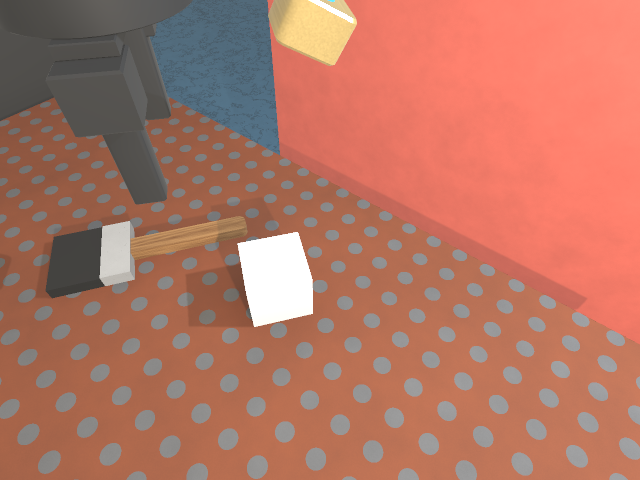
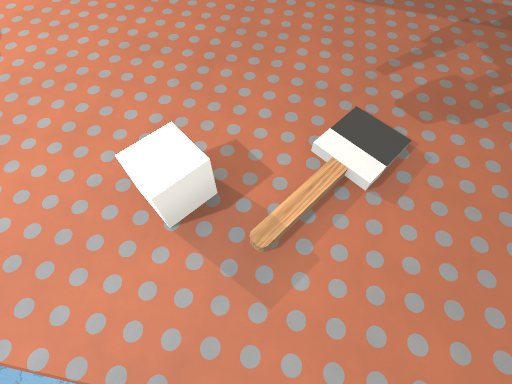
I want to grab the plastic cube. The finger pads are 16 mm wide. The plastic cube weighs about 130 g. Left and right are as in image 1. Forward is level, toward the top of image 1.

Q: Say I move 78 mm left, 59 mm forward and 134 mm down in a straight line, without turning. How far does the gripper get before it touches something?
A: All the way
